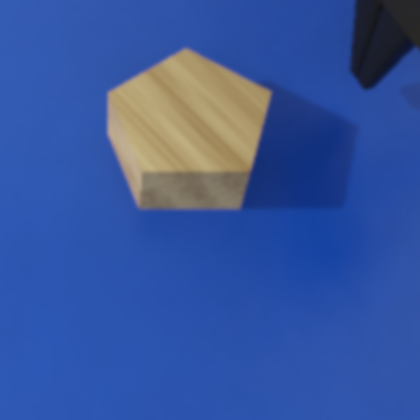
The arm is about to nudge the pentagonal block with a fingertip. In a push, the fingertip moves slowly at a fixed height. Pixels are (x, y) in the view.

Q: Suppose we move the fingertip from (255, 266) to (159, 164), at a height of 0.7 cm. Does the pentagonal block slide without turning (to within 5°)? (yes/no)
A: no
